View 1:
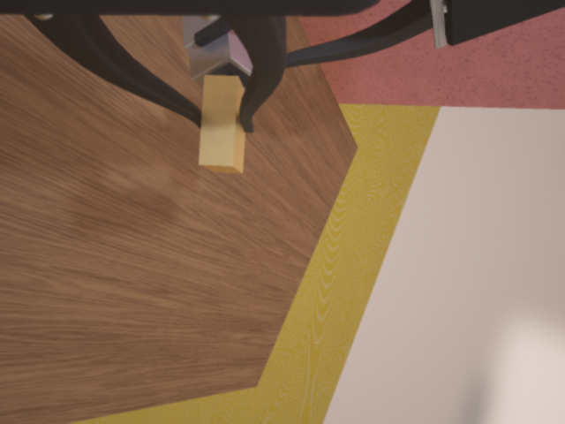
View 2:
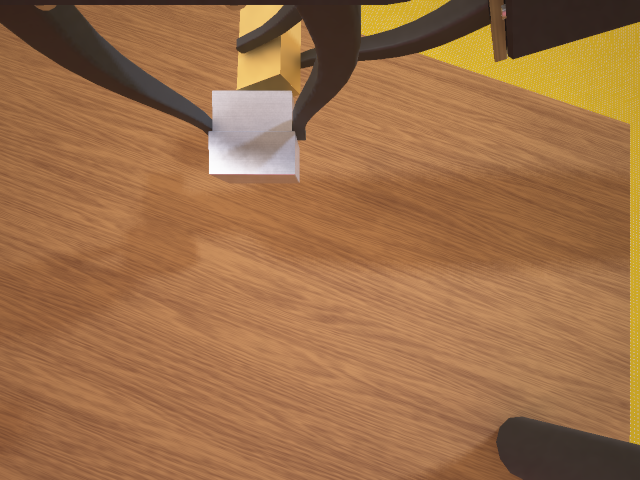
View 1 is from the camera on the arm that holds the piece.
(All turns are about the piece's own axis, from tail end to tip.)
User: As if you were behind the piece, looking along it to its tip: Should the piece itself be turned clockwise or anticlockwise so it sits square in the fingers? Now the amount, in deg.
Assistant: Clockwise, 4°
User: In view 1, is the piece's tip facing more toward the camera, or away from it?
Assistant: Away
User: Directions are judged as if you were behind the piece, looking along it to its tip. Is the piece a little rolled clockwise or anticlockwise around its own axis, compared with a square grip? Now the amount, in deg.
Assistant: Anticlockwise, 4°
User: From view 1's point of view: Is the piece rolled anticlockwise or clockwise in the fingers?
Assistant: Anticlockwise
